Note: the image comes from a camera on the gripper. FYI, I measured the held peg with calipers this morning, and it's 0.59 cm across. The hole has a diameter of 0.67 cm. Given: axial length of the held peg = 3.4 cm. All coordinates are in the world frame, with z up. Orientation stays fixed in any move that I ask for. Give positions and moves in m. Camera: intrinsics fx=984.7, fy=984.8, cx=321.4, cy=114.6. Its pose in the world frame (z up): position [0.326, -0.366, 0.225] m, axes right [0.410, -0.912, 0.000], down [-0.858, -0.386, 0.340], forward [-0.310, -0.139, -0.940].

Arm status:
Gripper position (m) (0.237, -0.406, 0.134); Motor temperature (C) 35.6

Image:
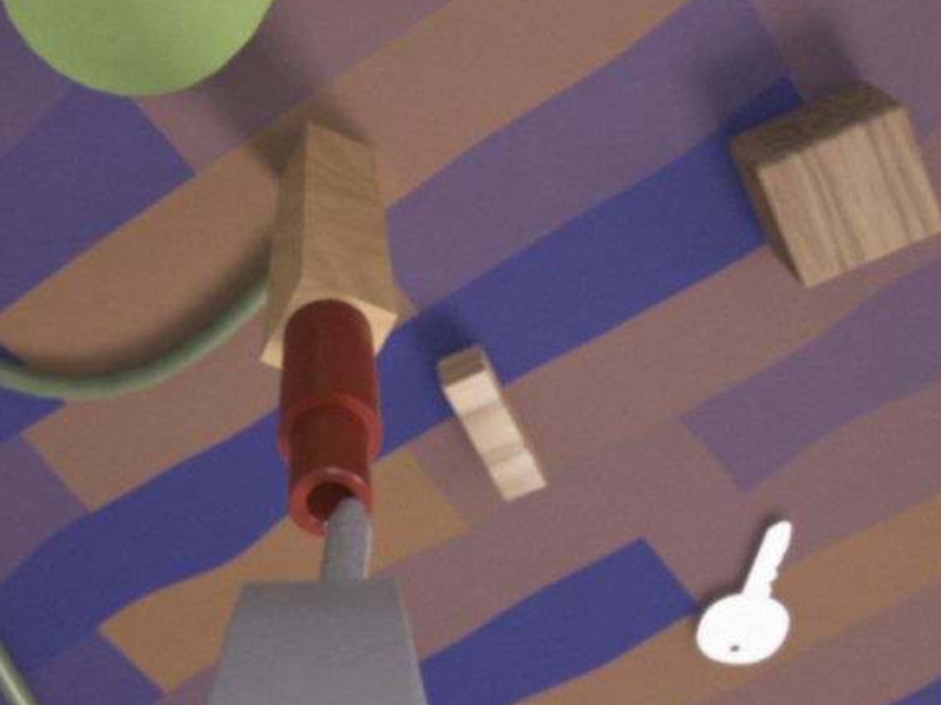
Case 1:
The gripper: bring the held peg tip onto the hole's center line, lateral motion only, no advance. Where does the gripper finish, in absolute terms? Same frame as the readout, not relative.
(0.235, -0.404, 0.134)
